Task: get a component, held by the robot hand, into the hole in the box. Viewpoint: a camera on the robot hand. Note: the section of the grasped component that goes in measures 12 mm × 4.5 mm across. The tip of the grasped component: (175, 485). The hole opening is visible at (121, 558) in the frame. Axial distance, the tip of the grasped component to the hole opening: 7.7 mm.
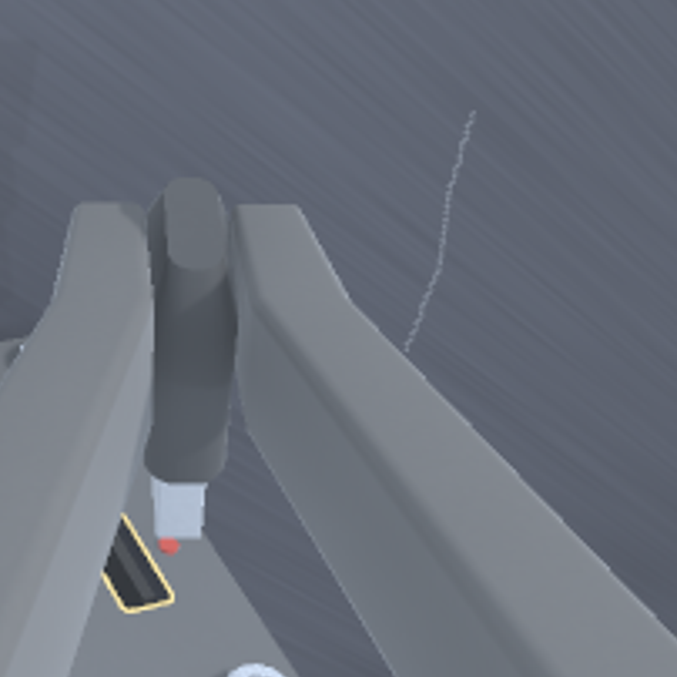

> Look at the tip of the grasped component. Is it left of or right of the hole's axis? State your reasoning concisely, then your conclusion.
Tip at (175, 485), hole at (121, 558)
Gap along the axis ≈ 7.7 mm
Pushed straight in, it lands at (163, 545)
Its miss has a component of 38.9 px right
Scale that way ≈ 10.0 px/mm
Offset = 38.9 / 10.0 = 3.9 mm
Answer: right
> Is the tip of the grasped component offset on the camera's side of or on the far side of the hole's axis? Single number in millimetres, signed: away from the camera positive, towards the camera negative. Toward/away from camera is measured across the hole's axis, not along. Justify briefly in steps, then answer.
Tip at (175, 485), hole at (121, 558)
Gap along the axis ≈ 7.7 mm
Pushed straight in, it lands at (163, 545)
Its miss has a component of 22.3 px away from the camera
Scale that way ≈ 7.21 px/mm
Offset = 22.3 / 7.21 = 3.1 mm
Answer: 3.1
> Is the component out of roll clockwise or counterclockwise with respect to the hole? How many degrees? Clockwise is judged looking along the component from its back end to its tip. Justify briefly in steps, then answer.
Across its tip, its midline runs from (152, 485) to (197, 485)
Matched to the hole, that would run from (154, 492) to (195, 477)
So it's rolled about 23° clockwise
Answer: 23 deg clockwise
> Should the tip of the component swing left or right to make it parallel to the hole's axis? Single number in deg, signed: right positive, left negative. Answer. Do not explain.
-4
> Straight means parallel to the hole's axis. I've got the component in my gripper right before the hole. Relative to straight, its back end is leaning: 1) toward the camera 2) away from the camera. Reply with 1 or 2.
1
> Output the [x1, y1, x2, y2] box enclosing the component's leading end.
[150, 433, 201, 539]
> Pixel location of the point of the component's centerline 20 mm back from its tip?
(184, 355)
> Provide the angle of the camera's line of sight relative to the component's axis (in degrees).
35
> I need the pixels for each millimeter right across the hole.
10.0
